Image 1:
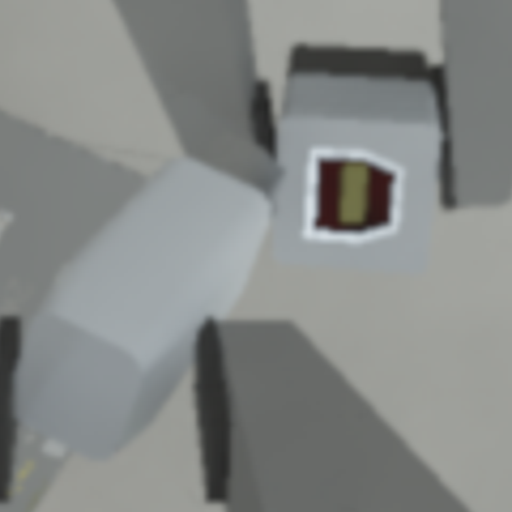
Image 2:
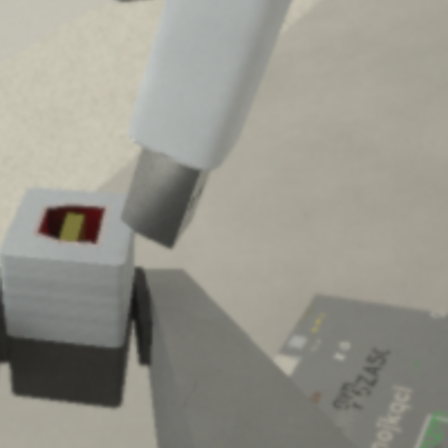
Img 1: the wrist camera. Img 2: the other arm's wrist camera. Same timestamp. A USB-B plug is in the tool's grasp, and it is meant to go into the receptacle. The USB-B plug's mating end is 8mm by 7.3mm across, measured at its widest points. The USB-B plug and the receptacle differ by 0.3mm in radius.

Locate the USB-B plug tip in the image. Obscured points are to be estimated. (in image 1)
x=244, y=178
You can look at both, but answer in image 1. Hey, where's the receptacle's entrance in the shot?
x=353, y=196
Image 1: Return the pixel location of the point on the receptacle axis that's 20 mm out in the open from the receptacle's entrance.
x=354, y=291
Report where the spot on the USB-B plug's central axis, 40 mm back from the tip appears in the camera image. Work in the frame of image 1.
x=75, y=386
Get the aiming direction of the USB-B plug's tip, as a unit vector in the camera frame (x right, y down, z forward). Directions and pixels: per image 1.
[0.41, -0.35, 0.84]
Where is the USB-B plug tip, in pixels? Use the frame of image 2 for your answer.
x=154, y=223
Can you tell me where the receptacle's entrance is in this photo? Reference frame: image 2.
x=71, y=222
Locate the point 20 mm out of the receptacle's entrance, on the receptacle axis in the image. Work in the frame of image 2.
x=68, y=78
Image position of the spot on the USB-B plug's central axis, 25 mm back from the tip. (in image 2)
x=219, y=32
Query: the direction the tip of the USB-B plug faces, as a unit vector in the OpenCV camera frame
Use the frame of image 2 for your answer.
[-0.21, 0.85, 0.49]
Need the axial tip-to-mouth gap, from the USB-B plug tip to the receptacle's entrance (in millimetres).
2 mm
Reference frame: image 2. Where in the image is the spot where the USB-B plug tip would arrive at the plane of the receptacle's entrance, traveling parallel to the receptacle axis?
x=154, y=239
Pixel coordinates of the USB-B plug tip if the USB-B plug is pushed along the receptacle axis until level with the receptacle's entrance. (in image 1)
x=246, y=168
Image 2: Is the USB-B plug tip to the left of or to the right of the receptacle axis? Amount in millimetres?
Right, 10 mm
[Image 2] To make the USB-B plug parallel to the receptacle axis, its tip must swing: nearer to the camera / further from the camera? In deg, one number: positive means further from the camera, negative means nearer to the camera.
-1
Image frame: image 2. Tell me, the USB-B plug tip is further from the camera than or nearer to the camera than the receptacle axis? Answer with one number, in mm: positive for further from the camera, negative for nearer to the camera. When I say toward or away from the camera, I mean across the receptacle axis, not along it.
-3
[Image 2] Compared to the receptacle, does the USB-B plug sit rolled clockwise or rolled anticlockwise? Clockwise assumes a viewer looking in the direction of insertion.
Clockwise
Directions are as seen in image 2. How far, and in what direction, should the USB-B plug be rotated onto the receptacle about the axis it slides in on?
17 degrees counterclockwise
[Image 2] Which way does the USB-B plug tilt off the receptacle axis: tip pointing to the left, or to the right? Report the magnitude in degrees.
Left, 13 degrees
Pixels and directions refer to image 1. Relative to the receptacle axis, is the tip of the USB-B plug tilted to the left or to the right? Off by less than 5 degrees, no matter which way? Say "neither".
Right
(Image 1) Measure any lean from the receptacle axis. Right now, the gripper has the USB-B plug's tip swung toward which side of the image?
Right
